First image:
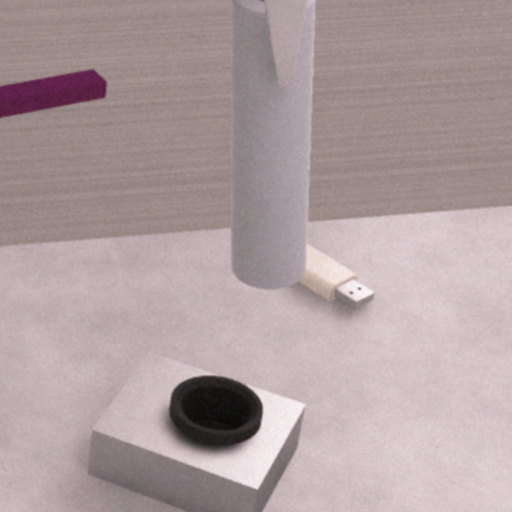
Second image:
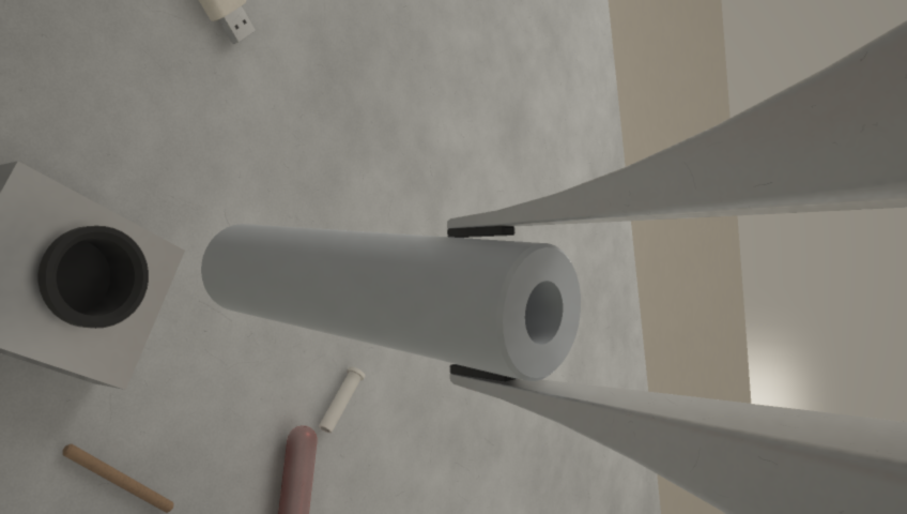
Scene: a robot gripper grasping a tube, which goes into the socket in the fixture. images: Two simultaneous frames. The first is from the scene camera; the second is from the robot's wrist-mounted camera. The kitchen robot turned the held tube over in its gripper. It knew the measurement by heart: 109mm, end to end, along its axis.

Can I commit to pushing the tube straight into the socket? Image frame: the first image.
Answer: No. Swing the tube's rear end 6° to the right and 6° away from the viewer, pivoting on its tip. Move the tube 10.5 mm to the left and 4.7 mm toward the viewer. Then guide it straight in.

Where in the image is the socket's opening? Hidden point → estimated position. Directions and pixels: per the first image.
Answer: (216,404)

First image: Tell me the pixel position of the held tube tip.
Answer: (268,265)

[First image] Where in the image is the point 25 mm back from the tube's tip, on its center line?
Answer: (269,209)

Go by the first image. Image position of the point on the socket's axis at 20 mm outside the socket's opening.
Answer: (223,361)

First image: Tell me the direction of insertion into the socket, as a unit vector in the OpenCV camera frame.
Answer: [-0.03, 0.85, 0.53]

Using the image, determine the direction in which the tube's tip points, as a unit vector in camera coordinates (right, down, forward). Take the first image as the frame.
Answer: [0.10, 0.80, 0.59]

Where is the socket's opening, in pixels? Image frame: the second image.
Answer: (100,276)

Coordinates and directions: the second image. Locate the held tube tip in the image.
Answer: (242,267)

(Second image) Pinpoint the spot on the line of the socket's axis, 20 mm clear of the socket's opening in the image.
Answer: (132,277)

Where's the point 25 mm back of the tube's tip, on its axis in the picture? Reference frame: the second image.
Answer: (290,274)

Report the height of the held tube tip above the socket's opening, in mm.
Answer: 61.0

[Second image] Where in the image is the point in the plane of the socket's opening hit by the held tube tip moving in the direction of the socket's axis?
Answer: (132,268)

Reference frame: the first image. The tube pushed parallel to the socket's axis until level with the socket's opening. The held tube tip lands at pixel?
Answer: (246,401)
